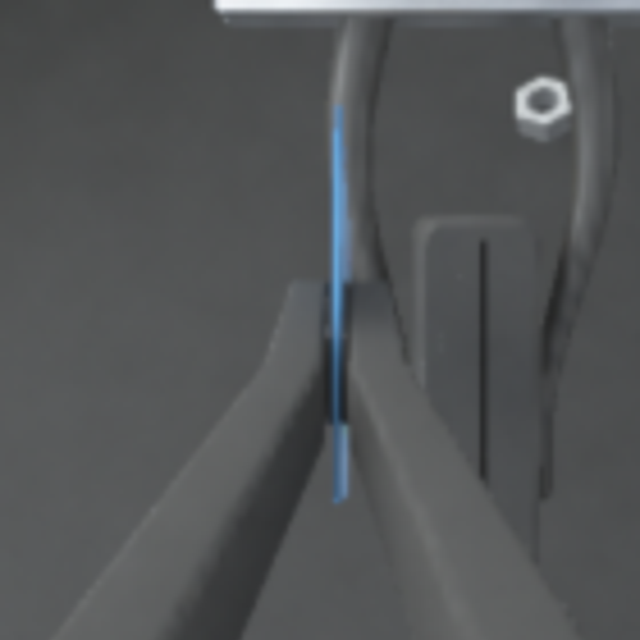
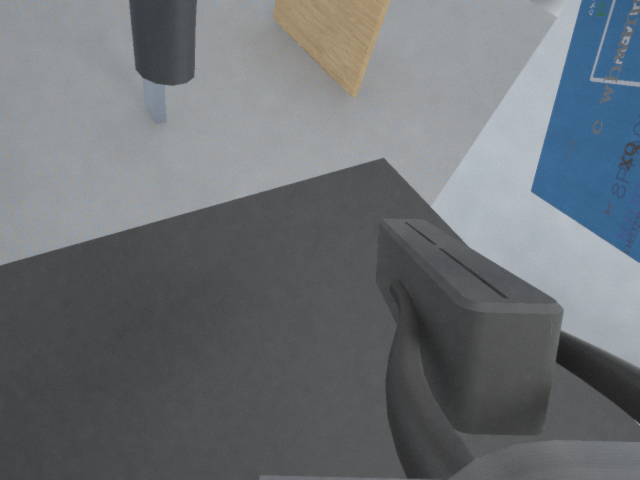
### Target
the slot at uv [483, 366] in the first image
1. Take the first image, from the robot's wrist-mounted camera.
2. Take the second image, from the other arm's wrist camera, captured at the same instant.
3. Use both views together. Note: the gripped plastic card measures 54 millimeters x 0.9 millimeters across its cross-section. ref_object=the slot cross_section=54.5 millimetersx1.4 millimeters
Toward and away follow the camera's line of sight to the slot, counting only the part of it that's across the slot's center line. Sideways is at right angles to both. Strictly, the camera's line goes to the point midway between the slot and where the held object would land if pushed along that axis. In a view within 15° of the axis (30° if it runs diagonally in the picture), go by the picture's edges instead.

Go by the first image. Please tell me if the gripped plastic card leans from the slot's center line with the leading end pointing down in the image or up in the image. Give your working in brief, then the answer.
Leading end at (346,357)
50 mm back along its center line: (342,328)
If it were straight, that would be at (341,398)
The difference has a component of 69.0 px up in the image
At about 6.13 px/mm, that's 69.0 / 6.13 = 11.3 mm
Its back end leans asin(11.3 / 50) = 13° that way, so its leading end points down in the image
=> down

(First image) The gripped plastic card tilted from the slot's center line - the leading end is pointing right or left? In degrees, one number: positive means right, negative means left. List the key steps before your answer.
Leading end at (346,357)
50 mm back along its center line: (342,328)
If it were straight, that would be at (341,398)
The difference has a component of 0.2 px right
At about 6.15 px/mm, that's 0.2 / 6.15 = 0.0 mm
Its back end leans asin(0.0 / 50) = 0° that way
=> 0

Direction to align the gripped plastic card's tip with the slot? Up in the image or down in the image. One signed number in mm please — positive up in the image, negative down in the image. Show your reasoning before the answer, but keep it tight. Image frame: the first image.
Leading end at (346,357), slot at (483,366)
Gap along the axis ≈ 16.9 mm
Pushed straight in, it lands at (347,346)
Its miss has a component of 19.8 px up in the image
Scale that way ≈ 4.6 px/mm
Offset = 19.8 / 4.6 = 4.3 mm
=> -4.3
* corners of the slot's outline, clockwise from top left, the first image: (480,244), (487,244), (486,487), (480,487)
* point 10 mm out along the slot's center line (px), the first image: (488,373)
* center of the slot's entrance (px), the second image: (466,268)
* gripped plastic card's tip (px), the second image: (575,220)
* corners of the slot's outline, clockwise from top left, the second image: (438,248), (442,248), (507,297), (502,296)
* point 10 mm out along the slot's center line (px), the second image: (469,237)
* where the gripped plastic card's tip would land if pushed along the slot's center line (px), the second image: (566,274)
